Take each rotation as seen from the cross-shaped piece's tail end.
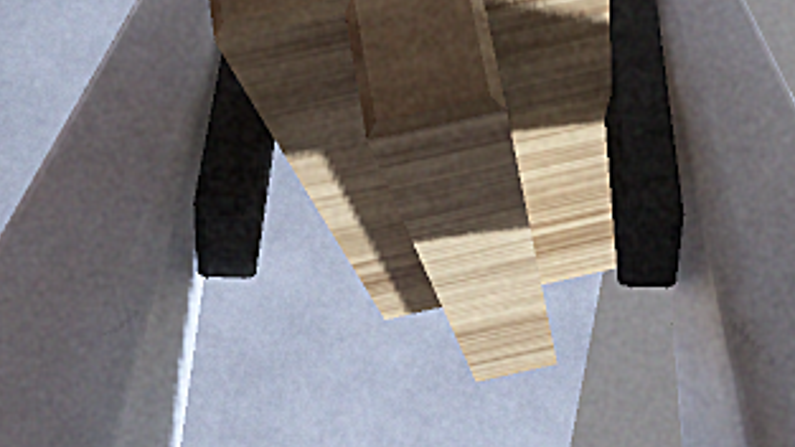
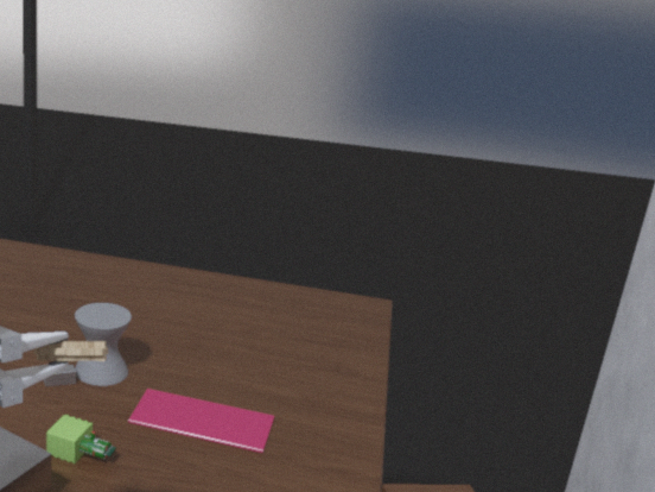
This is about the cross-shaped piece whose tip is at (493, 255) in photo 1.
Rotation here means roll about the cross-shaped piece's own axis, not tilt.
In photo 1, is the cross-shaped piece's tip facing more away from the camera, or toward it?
Away
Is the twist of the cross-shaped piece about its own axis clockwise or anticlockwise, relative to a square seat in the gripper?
Anticlockwise
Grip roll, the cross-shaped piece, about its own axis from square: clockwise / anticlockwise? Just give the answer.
Anticlockwise
